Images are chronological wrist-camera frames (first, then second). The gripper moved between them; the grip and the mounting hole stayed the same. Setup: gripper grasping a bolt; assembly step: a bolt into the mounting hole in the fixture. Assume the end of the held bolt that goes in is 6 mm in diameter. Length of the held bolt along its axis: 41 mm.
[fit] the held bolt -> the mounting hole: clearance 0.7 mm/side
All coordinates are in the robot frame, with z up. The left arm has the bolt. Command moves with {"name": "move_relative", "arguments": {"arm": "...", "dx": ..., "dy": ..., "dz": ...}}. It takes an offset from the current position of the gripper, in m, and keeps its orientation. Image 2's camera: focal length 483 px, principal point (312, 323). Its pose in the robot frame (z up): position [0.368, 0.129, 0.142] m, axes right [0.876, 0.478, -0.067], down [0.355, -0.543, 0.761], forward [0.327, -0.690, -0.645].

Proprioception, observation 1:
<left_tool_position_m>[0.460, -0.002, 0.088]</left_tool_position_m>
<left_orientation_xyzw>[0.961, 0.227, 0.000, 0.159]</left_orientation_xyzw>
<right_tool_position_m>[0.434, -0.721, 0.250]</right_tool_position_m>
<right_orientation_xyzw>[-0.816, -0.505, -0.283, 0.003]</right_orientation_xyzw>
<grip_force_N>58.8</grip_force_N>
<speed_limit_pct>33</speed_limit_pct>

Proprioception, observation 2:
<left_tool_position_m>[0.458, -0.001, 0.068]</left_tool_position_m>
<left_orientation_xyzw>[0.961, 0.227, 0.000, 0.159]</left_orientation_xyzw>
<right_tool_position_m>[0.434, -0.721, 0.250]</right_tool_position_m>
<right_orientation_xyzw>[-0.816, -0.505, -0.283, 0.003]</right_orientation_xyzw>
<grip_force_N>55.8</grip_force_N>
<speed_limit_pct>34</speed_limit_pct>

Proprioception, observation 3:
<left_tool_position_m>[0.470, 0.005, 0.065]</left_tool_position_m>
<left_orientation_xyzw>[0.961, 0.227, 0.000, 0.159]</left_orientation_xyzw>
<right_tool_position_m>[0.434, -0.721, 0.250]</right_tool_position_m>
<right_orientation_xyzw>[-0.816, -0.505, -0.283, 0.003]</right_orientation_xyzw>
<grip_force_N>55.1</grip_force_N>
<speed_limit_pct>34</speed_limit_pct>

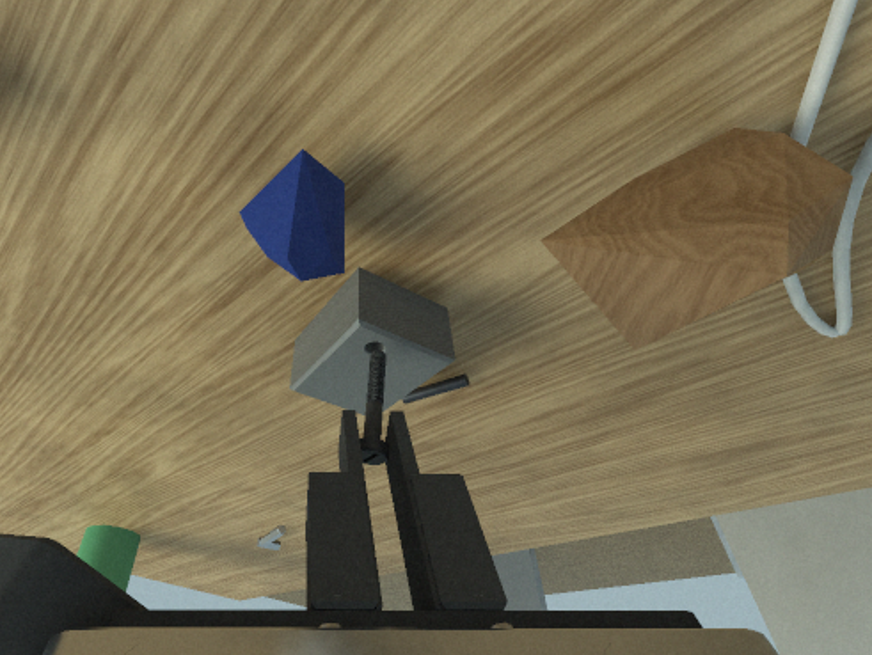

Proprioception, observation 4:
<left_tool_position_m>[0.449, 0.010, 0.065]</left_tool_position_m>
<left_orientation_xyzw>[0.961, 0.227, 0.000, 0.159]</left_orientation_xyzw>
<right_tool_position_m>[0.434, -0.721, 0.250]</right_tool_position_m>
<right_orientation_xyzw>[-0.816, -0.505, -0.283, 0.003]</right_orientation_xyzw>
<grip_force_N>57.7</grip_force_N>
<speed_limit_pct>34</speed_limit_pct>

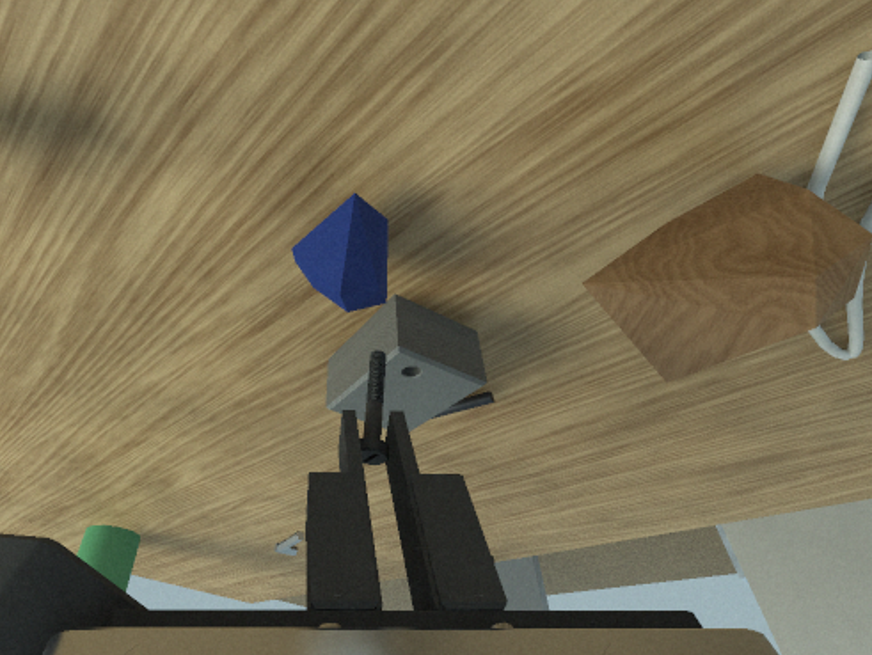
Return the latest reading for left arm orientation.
[0.961, 0.227, 0.000, 0.159]
